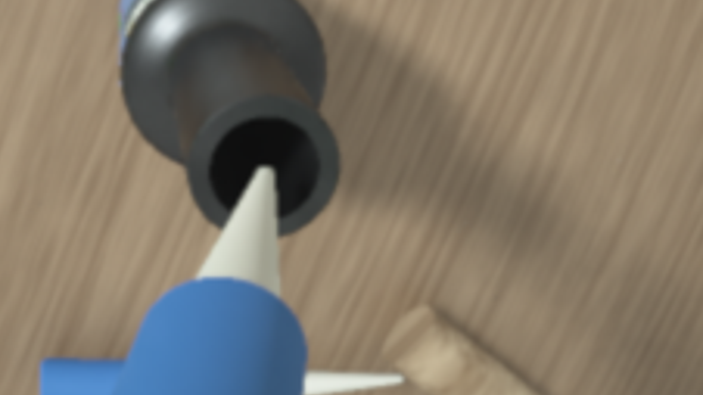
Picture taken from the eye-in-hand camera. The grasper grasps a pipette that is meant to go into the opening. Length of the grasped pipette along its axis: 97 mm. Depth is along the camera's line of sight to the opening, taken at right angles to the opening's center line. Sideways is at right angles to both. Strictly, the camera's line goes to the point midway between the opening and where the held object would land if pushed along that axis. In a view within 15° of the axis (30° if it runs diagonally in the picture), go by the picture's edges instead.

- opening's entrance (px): (264, 169)
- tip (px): (265, 174)
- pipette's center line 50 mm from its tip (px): (222, 351)
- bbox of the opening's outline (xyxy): [208, 116, 320, 221]
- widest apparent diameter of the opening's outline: 113 px
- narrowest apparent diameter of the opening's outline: 104 px
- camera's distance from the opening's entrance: 15.0 cm
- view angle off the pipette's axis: 19.6°
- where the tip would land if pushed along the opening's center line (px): (262, 168)
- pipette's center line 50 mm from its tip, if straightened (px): (335, 344)
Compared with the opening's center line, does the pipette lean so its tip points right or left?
right
